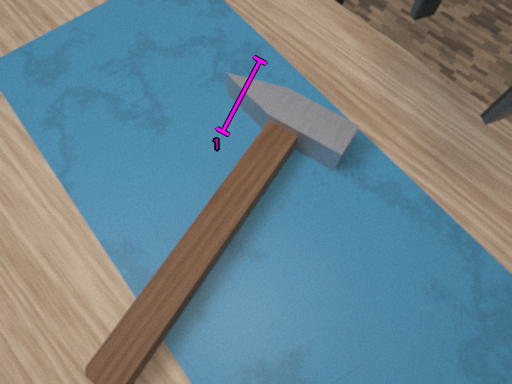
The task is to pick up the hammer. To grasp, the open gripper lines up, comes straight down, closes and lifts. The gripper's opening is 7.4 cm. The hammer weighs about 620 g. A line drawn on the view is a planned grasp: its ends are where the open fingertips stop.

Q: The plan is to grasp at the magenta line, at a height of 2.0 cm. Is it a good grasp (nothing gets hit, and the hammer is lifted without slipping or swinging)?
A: No.
